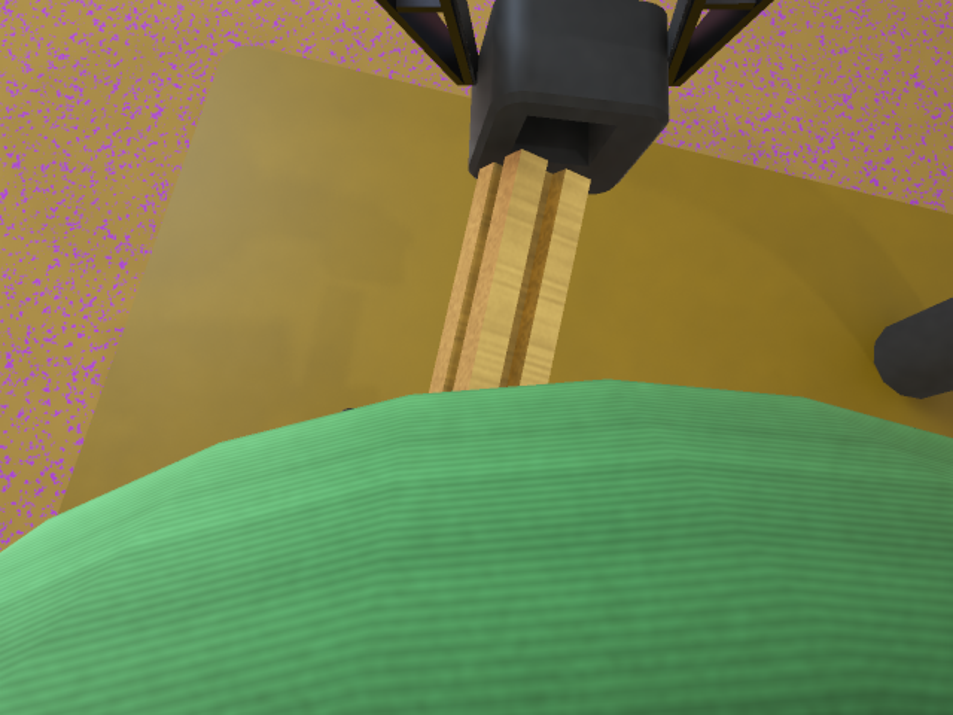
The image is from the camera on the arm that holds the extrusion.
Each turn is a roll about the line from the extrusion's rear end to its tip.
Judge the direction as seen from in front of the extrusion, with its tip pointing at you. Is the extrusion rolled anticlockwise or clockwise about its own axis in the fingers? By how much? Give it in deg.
26.3° anticlockwise
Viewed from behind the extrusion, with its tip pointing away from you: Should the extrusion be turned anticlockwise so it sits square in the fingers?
Yes
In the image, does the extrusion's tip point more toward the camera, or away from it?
Away
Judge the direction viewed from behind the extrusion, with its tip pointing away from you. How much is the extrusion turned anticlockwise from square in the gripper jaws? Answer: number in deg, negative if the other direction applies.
-26.3
